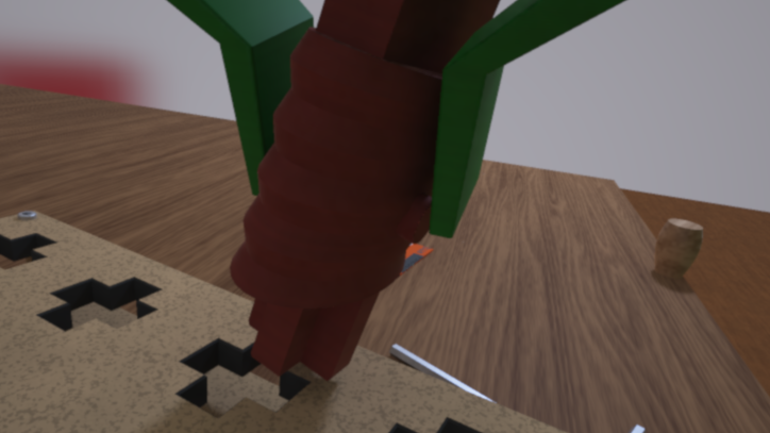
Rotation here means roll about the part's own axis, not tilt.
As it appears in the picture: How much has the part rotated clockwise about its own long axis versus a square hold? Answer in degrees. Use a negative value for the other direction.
8

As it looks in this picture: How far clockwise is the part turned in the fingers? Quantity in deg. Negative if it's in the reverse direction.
8

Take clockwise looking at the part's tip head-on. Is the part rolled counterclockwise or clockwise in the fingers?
counterclockwise
